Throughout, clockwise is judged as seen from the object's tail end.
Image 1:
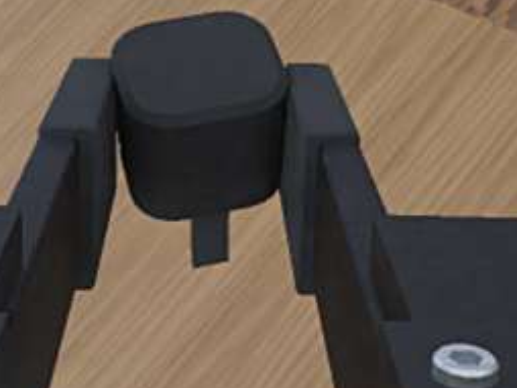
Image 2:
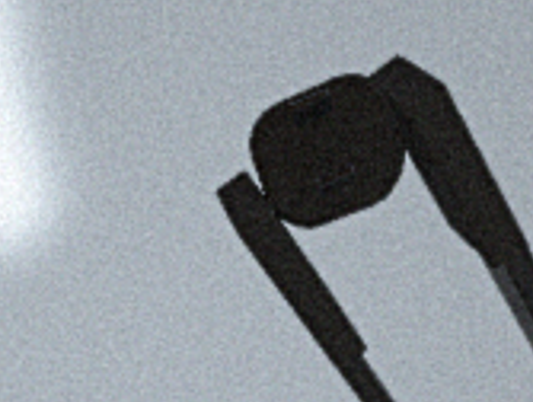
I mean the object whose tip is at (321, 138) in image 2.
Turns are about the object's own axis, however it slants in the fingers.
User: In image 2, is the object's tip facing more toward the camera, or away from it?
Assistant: toward
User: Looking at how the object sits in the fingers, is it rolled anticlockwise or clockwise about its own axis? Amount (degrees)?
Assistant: 15° anticlockwise
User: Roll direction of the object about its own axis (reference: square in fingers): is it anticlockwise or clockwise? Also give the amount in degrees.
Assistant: 15° anticlockwise
